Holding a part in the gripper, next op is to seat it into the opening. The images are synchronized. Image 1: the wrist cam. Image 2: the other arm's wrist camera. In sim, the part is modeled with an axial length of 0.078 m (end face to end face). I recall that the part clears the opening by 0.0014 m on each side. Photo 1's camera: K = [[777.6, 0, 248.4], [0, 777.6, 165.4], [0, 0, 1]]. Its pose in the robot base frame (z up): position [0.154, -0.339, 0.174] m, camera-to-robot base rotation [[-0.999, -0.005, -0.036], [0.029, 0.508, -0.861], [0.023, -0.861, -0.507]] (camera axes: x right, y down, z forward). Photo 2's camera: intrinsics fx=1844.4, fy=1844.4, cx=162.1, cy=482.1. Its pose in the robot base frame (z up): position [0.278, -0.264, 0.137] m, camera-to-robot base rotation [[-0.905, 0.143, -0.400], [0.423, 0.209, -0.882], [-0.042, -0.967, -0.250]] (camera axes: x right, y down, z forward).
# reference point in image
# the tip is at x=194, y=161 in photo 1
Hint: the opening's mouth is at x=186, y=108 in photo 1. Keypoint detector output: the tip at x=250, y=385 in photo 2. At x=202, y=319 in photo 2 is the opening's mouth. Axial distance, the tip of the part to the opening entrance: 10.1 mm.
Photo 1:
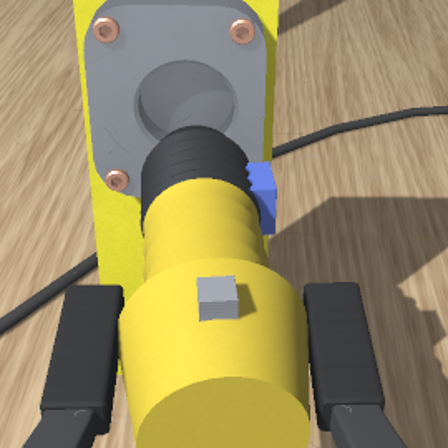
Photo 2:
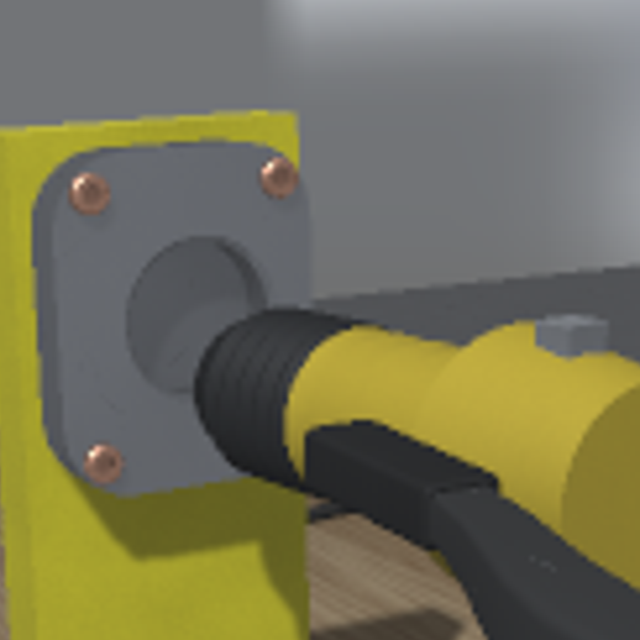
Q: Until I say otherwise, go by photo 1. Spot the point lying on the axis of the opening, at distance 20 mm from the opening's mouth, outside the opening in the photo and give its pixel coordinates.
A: x=182, y=151
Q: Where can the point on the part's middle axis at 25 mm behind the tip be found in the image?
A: x=201, y=224
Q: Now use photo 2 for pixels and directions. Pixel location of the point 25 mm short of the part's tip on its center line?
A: x=353, y=414
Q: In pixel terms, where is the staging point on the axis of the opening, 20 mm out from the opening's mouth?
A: x=268, y=338
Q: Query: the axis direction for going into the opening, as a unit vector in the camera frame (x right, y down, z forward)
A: [-0.42, -0.21, 0.88]
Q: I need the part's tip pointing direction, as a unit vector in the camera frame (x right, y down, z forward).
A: [-0.50, -0.19, 0.85]
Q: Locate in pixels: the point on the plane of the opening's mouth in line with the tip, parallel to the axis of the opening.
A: x=218, y=374
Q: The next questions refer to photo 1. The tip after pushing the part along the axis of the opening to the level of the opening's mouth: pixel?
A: x=196, y=140
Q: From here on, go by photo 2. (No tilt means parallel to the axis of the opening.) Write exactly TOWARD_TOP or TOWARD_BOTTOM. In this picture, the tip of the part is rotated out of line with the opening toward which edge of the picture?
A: TOWARD_BOTTOM
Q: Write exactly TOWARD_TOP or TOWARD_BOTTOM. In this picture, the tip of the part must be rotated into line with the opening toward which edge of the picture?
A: TOWARD_TOP
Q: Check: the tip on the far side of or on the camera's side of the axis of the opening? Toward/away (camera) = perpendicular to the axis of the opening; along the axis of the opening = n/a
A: Far side
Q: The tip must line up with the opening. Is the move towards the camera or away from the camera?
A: Towards
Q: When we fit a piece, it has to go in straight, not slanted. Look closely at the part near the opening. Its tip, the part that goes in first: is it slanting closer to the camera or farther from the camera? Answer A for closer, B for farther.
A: A
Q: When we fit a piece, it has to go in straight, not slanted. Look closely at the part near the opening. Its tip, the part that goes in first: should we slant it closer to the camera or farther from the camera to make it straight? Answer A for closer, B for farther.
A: B
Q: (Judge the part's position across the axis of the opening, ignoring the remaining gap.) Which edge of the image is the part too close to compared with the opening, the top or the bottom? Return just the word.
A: bottom
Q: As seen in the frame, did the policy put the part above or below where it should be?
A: Below
